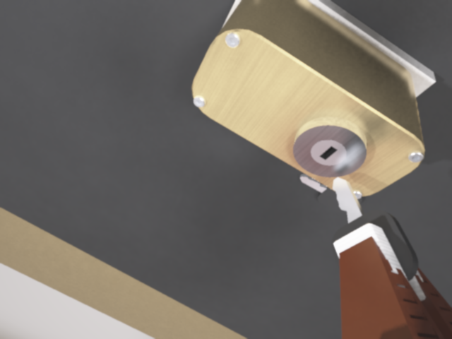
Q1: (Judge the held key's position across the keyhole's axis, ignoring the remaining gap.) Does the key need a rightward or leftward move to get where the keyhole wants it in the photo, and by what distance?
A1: Leftward, 4.1 mm
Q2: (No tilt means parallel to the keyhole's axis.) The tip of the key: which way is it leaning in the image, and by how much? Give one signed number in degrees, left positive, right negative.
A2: 23°
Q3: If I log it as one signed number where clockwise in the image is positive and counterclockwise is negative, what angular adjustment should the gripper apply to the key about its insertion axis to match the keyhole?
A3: -13°
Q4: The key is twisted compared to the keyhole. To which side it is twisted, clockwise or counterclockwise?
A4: Clockwise
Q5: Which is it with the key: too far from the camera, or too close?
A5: Too far from the camera, 11.1 mm.
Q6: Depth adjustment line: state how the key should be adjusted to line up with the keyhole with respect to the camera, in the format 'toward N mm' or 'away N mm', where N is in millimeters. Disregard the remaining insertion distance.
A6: toward 11.1 mm
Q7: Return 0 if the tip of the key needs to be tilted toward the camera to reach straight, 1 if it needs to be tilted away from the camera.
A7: 1
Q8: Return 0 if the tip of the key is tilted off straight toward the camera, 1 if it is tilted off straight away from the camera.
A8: 0
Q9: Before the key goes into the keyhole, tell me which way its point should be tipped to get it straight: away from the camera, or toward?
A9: Away
